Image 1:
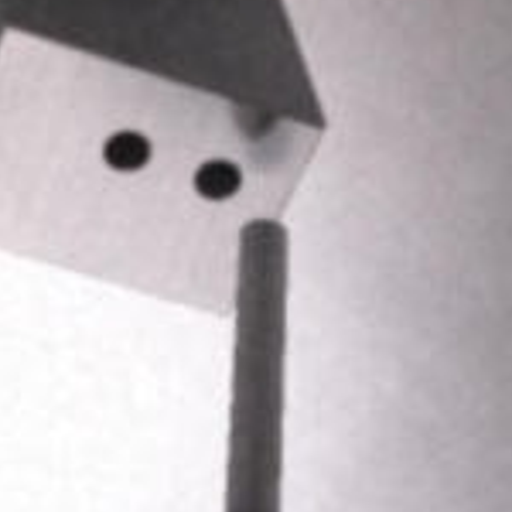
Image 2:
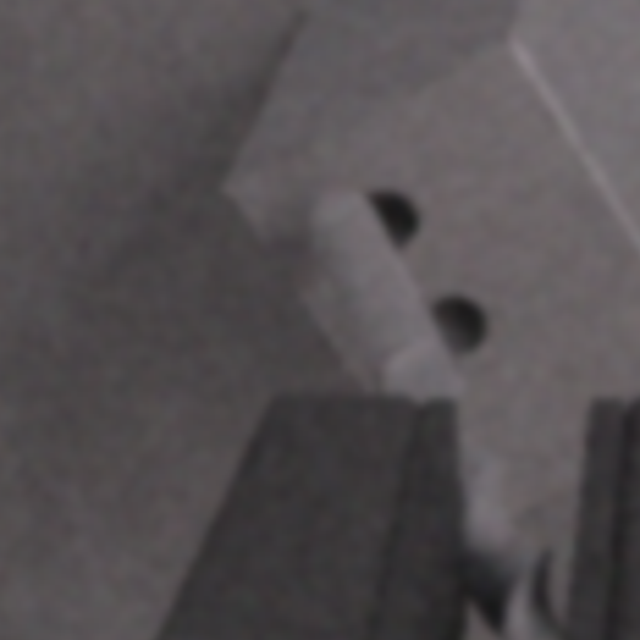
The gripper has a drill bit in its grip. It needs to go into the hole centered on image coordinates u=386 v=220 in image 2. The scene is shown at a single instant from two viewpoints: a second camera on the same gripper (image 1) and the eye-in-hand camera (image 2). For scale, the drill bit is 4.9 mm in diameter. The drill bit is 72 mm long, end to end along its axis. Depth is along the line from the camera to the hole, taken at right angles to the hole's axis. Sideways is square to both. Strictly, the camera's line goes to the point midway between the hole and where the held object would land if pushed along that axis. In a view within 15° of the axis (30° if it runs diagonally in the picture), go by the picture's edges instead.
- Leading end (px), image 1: (264, 231)
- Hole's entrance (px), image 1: (217, 179)
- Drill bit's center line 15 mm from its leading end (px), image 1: (258, 357)
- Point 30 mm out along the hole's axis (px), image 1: (260, 370)
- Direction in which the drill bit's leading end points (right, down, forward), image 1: [0.12, -0.62, 0.77]
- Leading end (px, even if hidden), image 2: (340, 221)
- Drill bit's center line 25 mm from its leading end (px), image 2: (397, 337)
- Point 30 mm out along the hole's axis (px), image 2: (323, 410)
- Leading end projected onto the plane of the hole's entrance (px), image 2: (356, 180)
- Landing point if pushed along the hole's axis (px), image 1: (253, 188)
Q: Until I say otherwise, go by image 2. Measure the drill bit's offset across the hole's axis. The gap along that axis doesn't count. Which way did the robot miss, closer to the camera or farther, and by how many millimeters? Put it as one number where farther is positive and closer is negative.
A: -2.4 mm
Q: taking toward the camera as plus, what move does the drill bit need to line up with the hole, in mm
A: -2.4 mm
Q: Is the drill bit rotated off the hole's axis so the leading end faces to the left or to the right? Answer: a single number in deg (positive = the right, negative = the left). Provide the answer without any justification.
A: -14
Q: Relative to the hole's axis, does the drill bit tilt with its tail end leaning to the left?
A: No
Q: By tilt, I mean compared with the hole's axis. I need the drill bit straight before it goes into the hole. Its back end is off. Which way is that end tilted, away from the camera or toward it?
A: Toward the camera.
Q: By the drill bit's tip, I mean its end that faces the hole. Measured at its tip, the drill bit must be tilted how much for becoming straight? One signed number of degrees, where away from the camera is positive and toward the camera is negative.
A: -12°
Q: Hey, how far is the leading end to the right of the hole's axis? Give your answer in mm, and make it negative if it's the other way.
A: -3.1
